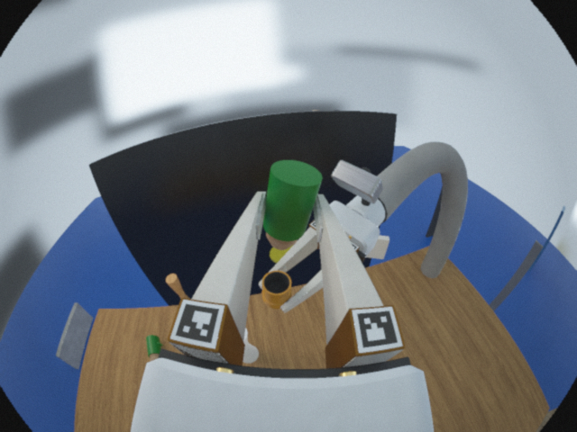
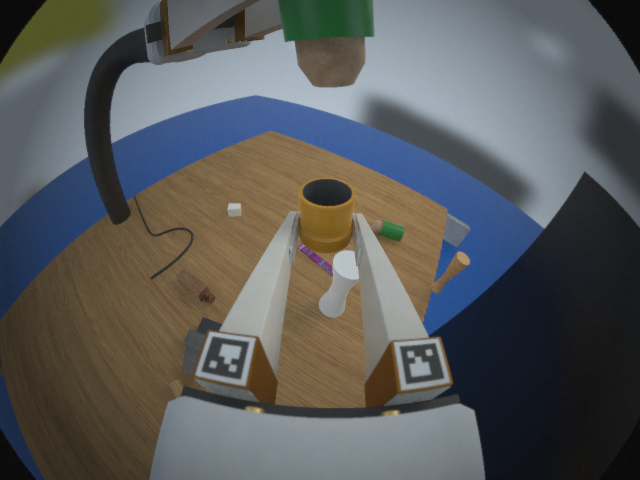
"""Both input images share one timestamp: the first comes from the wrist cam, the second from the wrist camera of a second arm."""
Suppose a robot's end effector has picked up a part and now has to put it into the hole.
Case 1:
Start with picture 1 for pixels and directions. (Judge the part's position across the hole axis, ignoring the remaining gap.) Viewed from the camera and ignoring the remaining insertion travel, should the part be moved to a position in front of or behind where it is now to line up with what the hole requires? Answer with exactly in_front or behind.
in_front
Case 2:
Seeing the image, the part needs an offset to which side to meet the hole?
The left
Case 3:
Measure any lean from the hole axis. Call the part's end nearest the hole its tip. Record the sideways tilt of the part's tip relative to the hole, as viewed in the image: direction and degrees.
Left, 8°
